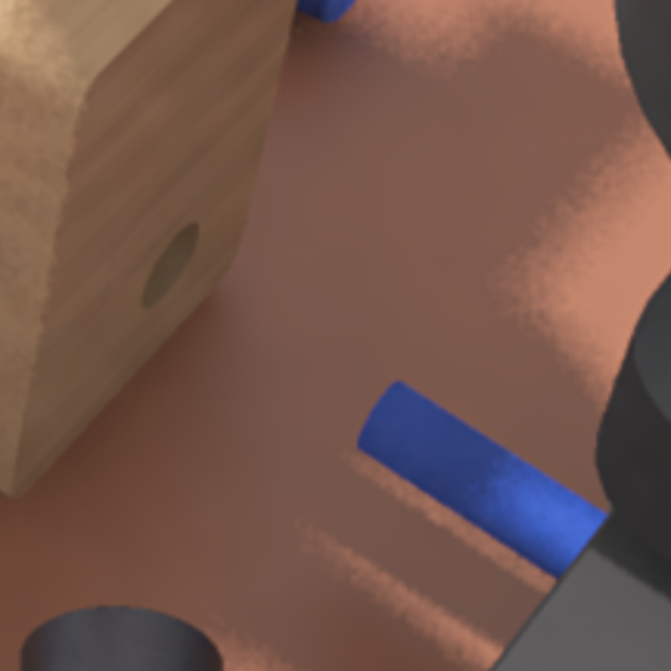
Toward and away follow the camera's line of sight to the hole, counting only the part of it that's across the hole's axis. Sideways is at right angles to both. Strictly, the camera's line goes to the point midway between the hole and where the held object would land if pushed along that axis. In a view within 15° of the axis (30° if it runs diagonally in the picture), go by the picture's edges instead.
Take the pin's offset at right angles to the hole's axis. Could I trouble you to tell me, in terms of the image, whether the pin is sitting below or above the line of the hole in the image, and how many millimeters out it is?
Below, 1.2 mm

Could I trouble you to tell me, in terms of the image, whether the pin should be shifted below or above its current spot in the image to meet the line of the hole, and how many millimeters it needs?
Above, 1.2 mm

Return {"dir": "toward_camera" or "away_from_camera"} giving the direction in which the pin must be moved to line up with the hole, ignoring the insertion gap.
{"dir": "away_from_camera"}
